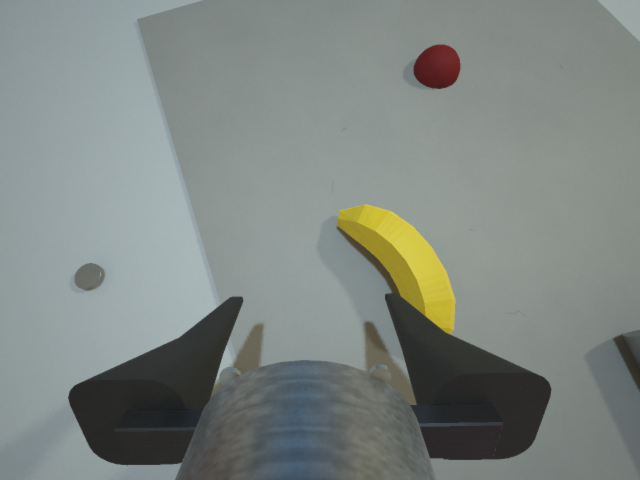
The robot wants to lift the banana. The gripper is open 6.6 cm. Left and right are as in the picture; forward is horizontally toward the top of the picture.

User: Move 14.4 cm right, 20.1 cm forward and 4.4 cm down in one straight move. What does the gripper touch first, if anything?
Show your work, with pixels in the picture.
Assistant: Path of the gripper's tip: (313, 297) to (494, 53)
Height above the table: 7.2 cm to 2.8 cm
Nothing is in the way.
Answer: Nothing

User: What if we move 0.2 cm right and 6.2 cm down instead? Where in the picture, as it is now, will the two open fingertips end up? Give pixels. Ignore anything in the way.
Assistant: (270, 310) and (369, 308)

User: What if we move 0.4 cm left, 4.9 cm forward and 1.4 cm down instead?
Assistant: (248, 214) and (366, 211)
